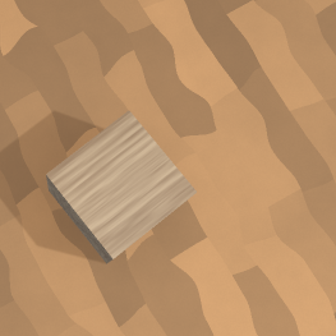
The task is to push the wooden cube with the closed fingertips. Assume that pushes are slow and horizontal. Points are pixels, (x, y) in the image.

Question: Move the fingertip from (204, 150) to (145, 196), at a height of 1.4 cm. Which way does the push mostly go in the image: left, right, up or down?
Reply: left

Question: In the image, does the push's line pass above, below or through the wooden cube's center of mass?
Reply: Below it

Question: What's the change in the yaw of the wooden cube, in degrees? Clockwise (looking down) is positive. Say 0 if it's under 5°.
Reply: 27
